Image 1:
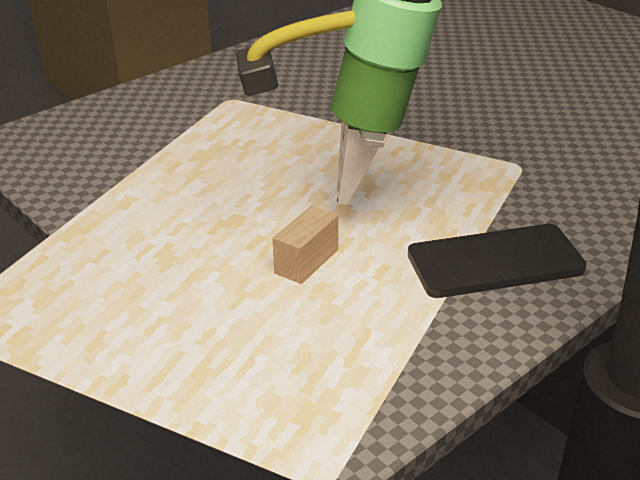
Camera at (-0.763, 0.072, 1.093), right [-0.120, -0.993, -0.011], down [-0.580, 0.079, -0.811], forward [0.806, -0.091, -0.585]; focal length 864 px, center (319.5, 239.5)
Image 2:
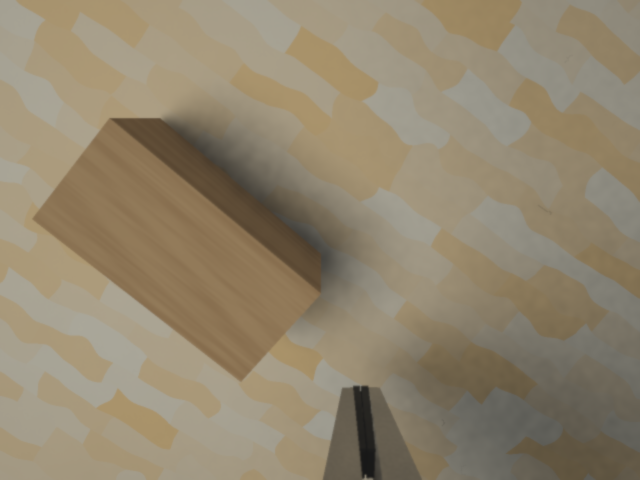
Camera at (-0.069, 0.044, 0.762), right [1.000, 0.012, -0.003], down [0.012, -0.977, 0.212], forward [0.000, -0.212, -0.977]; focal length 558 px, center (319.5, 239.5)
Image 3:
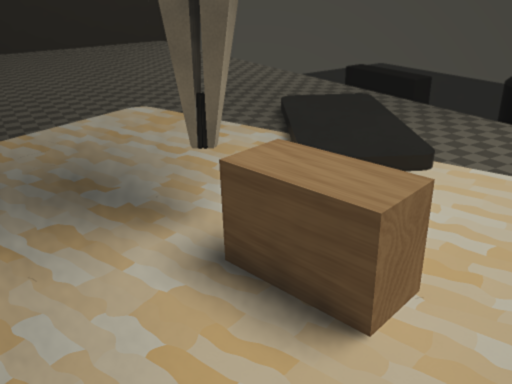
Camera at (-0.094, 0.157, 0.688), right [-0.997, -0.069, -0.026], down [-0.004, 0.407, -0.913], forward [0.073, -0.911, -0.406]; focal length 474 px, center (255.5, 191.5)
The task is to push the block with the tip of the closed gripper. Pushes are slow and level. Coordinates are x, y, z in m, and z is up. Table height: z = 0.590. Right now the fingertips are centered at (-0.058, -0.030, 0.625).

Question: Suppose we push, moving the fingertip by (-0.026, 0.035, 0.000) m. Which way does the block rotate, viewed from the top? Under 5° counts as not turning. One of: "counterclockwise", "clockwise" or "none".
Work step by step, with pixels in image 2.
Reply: The push goes from (360, 398) to (263, 271).
In image 2, it goes mostly up.
The center of mass is at (197, 238). Projected to the push's height, it's at (184, 250).
The push's line passes right of the center of mass.
Pushing up, right of the center of mass, turns it counterclockwise.
Answer: counterclockwise

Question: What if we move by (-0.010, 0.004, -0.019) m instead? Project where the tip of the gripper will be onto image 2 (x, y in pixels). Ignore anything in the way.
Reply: (322, 355)

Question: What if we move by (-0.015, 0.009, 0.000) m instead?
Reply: (305, 368)
